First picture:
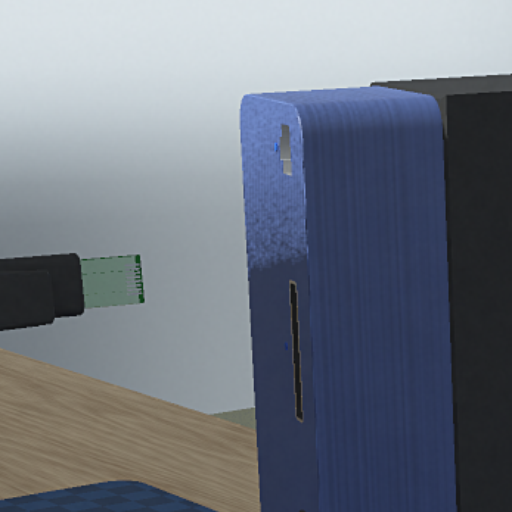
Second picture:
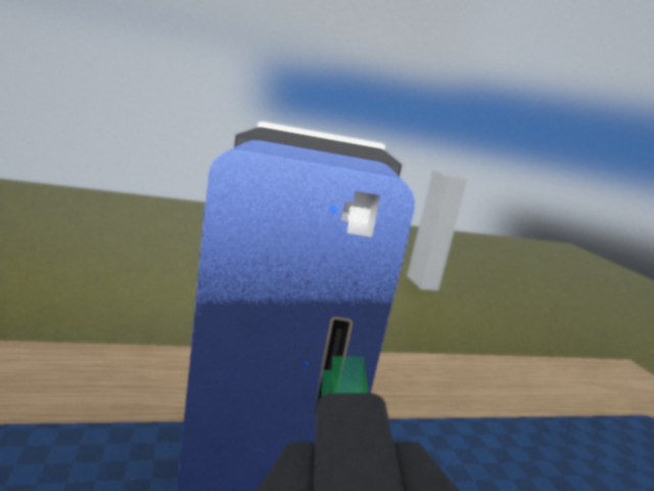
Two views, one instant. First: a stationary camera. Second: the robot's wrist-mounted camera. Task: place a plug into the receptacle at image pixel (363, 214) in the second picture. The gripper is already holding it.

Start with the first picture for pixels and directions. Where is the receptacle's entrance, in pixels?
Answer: (286, 149)

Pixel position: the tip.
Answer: (139, 279)

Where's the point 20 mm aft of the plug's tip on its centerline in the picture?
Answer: (57, 286)

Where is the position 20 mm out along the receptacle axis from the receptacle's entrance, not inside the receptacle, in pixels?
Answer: (206, 155)

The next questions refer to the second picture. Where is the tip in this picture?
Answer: (347, 379)

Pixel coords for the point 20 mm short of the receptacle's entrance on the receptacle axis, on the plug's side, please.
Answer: (369, 233)

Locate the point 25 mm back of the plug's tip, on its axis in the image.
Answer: (353, 464)

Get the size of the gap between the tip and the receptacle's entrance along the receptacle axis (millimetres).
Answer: 38 mm

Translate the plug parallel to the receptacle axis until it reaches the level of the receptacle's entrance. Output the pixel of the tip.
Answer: (342, 306)

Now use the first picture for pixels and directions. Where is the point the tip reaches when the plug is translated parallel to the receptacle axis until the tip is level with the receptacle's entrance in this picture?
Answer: (291, 266)

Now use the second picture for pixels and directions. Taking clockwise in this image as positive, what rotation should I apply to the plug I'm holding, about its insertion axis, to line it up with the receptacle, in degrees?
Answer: +10°

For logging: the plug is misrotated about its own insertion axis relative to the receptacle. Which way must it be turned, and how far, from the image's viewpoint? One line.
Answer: clockwise 10 degrees

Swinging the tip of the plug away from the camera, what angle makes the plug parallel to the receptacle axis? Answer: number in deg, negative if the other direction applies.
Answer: 0

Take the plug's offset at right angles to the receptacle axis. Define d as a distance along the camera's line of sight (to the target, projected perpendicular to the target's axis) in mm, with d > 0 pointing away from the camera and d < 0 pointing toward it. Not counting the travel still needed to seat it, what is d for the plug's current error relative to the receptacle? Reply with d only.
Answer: 27

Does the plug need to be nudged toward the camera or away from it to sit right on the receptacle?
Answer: Toward it

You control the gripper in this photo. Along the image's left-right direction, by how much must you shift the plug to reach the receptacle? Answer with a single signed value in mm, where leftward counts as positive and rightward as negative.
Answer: -10 mm

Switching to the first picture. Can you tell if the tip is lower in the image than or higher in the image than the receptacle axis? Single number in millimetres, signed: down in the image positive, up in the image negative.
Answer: 29

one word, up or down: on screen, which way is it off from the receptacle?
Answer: down
